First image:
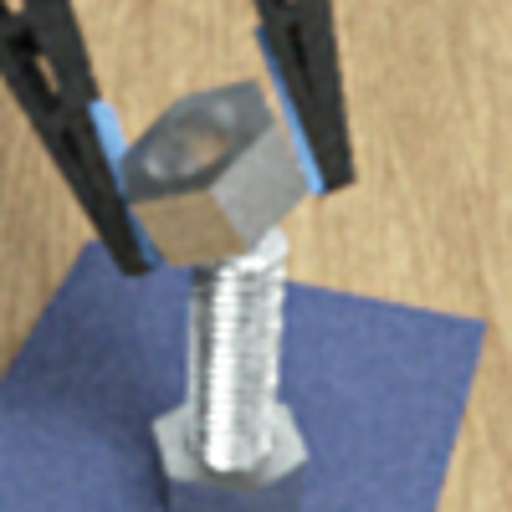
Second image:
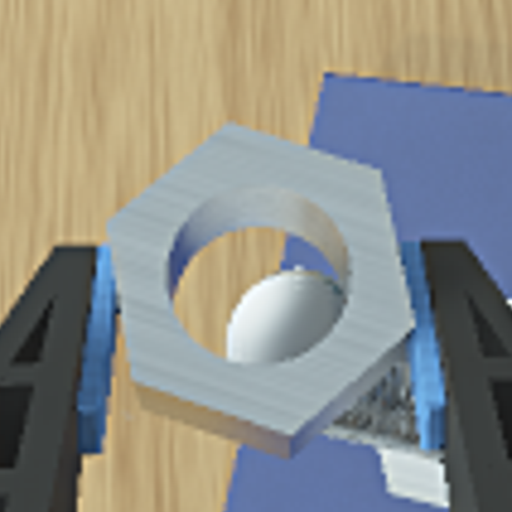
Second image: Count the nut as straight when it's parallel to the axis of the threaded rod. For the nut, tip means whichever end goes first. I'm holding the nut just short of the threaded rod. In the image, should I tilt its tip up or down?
Up
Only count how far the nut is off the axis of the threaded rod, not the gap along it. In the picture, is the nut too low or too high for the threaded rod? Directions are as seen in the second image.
It's too high in the picture.
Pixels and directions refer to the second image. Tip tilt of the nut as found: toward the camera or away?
As found, the tip is tilted 27° away from the camera.
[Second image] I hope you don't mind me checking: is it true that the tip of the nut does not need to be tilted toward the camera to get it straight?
No
